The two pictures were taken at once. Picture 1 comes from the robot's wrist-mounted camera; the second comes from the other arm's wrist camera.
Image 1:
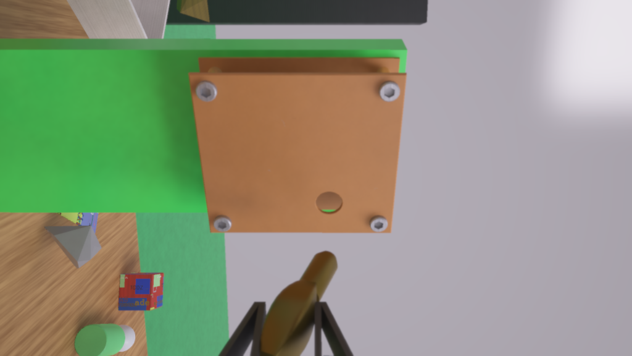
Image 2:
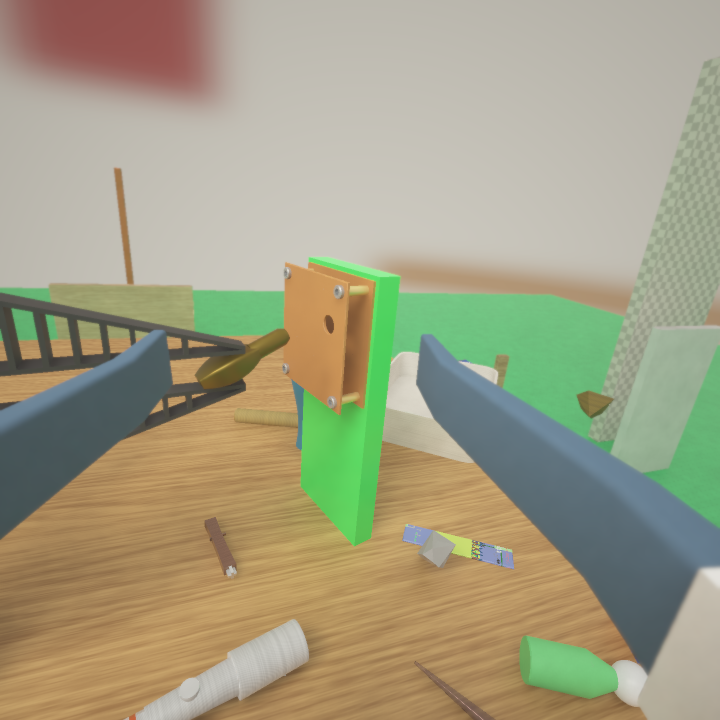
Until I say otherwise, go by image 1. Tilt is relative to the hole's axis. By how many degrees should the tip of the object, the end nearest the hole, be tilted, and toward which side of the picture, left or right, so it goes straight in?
21.9° to the left
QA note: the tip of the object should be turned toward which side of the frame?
Left
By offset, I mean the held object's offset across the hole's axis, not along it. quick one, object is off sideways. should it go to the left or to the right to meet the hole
to the right
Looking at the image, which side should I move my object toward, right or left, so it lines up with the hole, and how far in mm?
Right, 0.9 mm
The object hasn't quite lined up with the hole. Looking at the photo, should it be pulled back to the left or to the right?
It should be pulled back to the right.
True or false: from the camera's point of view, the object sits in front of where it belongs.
False
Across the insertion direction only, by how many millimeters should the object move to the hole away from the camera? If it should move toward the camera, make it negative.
-4.1 mm
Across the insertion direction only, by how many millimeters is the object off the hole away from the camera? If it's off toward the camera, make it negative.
+4.1 mm
